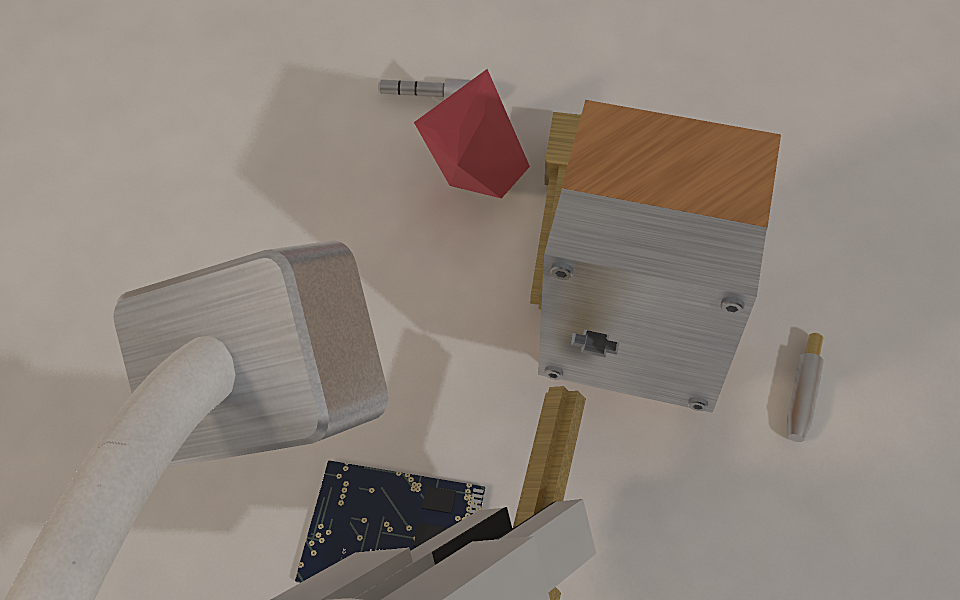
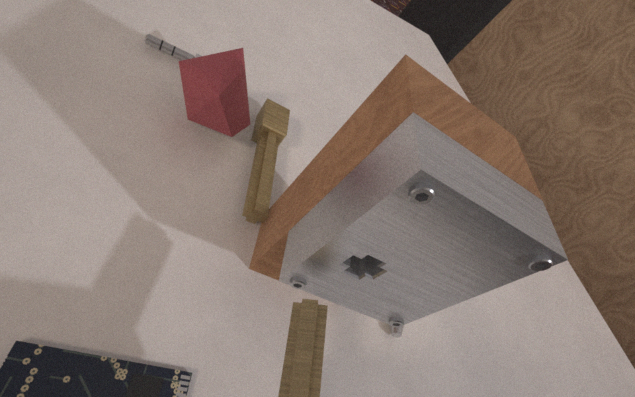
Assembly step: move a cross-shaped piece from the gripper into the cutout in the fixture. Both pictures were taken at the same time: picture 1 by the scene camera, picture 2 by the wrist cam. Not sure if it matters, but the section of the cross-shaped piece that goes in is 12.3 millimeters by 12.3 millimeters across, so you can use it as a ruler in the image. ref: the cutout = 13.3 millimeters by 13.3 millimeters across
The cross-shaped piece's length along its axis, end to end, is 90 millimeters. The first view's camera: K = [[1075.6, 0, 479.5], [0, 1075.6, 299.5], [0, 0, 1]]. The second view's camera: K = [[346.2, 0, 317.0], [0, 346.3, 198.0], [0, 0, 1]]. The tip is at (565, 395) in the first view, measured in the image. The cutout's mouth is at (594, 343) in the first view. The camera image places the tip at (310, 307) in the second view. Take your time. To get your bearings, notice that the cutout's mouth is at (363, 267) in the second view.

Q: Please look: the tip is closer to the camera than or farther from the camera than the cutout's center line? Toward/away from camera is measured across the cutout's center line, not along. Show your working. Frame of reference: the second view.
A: The second view: tip at (310, 307), cutout at (363, 267)
The first view: tip at (565, 395), cutout at (594, 343)
Let g be the gap along the axis, d the offset away from the second view's camera, and s the offset to the right in the second view
s ≈ -17.5 mm
In the second view it looks 14.8 mm out along the axis: 0.86 g + 0.51 d + 0.04 s = 14.8
In the first view it looks -5.5 mm across the axis (right is positive): 0.57 d + 0.82 s = -5.5
Solving: g = 8.8 mm, d = 15.5 mm
Answer: Farther
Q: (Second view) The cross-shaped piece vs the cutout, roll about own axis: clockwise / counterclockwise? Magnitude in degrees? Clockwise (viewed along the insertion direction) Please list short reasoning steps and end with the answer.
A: Across its tip, its midline runs from (293, 305) to (327, 308)
Matched to the cutout, that would run from (295, 301) to (324, 312)
So it's rolled about 32° counterclockwise
Answer: 32° counterclockwise
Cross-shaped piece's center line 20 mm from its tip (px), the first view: (552, 450)
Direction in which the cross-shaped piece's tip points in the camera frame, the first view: [0.24, -0.83, 0.50]
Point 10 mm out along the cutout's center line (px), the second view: (362, 295)
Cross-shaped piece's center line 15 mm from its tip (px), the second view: (305, 349)
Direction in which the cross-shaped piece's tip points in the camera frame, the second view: [0.10, -0.74, 0.66]
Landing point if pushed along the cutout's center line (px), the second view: (313, 284)
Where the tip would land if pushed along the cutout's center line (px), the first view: (571, 372)
